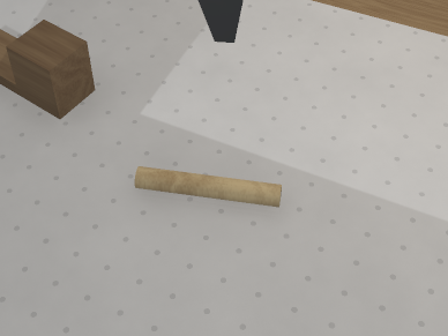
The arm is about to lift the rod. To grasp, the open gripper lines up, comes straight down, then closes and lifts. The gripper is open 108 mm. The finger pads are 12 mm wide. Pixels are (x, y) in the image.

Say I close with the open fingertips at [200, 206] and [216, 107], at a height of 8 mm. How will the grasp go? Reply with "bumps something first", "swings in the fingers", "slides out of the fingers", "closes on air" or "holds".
holds
